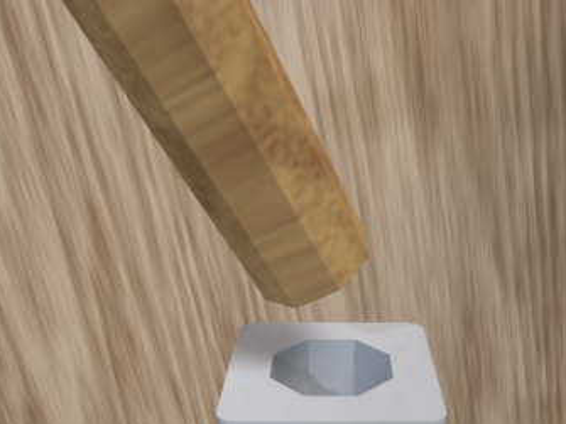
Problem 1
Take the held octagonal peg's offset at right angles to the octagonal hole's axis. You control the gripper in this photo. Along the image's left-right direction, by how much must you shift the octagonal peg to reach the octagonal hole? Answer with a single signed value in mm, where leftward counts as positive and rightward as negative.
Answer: -2.3 mm
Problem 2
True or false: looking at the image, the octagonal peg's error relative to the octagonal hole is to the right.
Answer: False
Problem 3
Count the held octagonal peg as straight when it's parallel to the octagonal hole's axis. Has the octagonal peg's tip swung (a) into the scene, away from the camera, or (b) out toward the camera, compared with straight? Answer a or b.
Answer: a
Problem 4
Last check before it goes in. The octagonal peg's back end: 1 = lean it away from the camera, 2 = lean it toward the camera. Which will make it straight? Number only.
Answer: 1
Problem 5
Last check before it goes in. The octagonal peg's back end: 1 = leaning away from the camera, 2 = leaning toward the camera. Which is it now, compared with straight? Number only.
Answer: 2
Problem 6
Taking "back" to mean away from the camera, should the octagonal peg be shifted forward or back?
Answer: forward
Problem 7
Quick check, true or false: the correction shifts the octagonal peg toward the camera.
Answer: True
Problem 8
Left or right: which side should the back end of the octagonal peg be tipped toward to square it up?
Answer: Right
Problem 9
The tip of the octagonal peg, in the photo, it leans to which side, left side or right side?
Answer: right
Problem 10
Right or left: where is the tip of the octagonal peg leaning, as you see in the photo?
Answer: right
